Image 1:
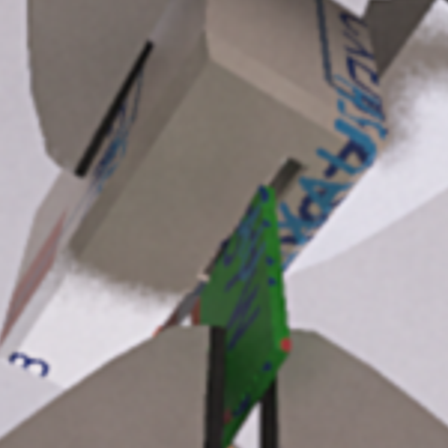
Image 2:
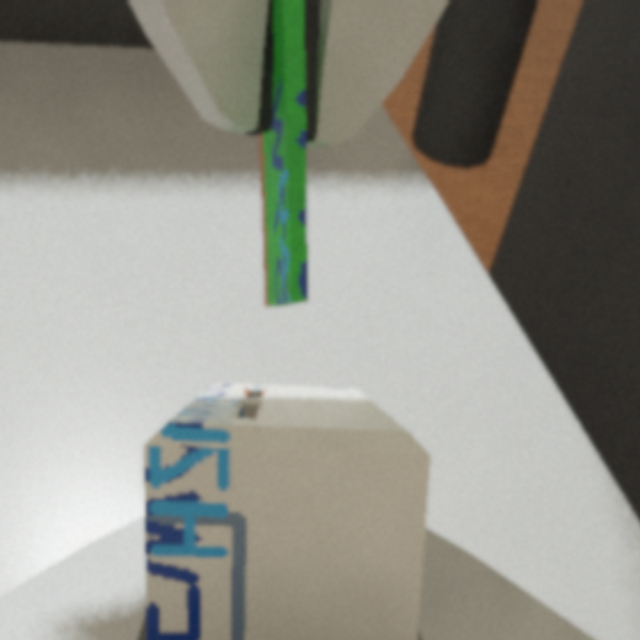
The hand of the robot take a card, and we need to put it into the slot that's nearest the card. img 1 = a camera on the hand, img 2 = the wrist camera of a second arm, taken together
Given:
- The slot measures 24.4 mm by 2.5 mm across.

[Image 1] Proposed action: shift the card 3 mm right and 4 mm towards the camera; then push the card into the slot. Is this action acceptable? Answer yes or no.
No. That move goes the wrong way. Tilt the card's rear end 3 deg left, pivoting on its leading end. Roll it 8 deg clockwise, as seen from its rear end. Shift the card 3 mm right and 4 mm away from the camera. Then slide it straight in.
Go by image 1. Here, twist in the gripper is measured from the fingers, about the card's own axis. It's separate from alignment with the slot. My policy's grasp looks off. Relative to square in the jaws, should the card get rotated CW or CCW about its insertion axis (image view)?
CCW
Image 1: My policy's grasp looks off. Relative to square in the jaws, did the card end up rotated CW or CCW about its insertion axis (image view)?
CW
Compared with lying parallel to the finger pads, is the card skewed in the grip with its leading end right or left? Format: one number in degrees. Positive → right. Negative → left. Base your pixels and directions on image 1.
-3
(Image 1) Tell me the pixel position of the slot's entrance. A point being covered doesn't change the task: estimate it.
(250, 223)
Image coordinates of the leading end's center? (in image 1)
(230, 253)
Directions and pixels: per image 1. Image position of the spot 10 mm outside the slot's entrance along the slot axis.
(250, 262)
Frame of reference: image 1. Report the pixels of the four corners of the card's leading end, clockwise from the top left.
(259, 182), (274, 188), (203, 317), (189, 313)
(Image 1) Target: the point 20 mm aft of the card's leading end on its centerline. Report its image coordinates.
(234, 350)
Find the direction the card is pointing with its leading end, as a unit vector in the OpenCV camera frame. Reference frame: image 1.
[-0.10, -0.67, 0.73]
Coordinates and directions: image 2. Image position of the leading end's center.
(284, 305)
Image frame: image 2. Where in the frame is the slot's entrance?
(248, 408)
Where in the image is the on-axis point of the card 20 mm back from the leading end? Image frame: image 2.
(279, 130)
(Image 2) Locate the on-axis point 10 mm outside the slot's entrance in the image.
(249, 329)
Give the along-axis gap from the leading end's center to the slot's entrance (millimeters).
13
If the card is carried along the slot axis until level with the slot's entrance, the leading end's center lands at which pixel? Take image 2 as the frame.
(281, 410)
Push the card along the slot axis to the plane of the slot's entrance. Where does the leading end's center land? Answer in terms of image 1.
(231, 201)
